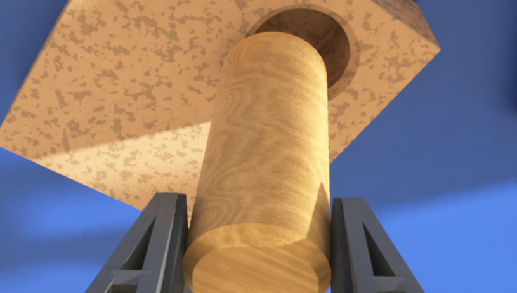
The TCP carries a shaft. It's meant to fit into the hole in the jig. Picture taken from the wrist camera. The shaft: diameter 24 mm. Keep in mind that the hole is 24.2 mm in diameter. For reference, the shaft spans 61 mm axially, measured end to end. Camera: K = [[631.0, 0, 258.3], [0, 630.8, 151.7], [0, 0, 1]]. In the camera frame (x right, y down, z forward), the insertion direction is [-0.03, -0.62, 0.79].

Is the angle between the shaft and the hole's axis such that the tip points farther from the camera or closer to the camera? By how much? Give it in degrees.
closer, 2 degrees
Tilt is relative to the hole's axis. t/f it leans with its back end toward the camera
false
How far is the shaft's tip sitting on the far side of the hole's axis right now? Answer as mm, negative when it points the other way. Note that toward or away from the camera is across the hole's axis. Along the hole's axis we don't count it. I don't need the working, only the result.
+0.5
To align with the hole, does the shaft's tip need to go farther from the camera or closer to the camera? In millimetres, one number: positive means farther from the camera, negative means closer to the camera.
-0.5
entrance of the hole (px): [299, 59]
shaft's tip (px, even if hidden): [274, 73]
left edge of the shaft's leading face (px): [231, 76]
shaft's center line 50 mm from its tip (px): [259, 235]
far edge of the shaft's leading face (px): [279, 108]
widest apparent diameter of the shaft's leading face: 86 px
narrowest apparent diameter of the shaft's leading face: 72 px
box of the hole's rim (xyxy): [248, 12, 351, 102]
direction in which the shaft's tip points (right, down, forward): [0.07, -0.64, 0.76]
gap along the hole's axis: 3.7 mm
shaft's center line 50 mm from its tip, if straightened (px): [288, 227]
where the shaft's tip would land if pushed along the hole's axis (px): [273, 65]
